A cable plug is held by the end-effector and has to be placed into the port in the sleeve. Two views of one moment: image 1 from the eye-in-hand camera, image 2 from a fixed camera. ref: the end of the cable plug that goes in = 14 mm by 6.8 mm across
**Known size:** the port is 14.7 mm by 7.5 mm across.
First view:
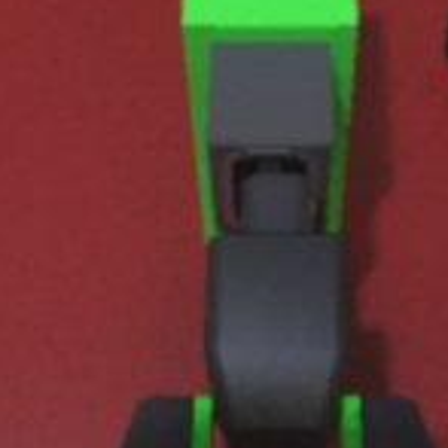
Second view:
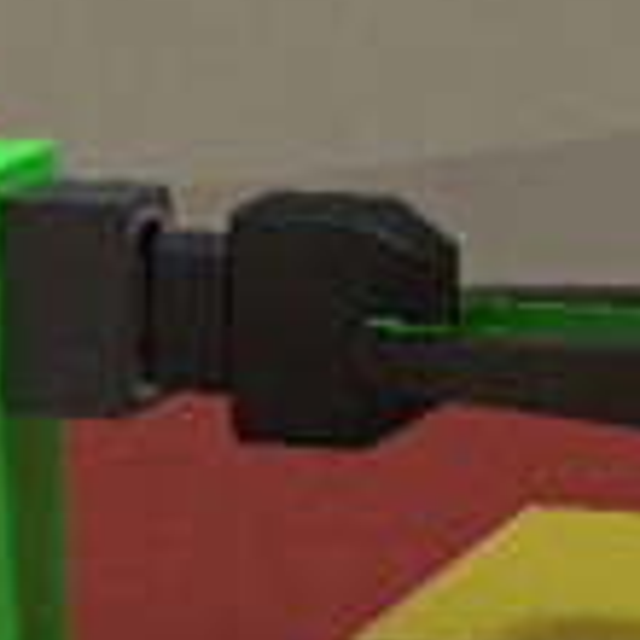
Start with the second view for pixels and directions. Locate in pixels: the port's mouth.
(150, 301)
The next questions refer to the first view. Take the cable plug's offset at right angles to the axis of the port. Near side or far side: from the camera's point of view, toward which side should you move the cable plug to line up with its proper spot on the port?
Near side
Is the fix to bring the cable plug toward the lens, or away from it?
Toward the lens, 1 mm.
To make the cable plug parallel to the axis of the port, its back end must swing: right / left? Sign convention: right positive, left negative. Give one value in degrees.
0
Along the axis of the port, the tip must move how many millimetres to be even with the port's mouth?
1 mm
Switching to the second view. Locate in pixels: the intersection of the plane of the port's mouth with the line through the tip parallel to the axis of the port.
(153, 309)
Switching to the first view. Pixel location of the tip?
(277, 206)
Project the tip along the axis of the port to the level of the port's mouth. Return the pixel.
(277, 196)
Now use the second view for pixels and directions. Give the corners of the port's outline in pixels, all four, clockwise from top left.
(133, 226), (163, 212), (166, 375), (136, 391)
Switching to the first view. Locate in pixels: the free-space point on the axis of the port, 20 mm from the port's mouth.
(269, 374)
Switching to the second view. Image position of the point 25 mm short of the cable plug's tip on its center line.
(436, 325)
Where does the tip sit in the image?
(166, 310)
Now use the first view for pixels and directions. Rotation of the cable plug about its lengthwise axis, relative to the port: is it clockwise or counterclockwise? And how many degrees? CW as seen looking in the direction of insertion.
0°
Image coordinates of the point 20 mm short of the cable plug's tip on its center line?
(277, 390)
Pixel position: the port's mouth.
(270, 192)
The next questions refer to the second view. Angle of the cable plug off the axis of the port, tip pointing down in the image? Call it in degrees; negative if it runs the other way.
0
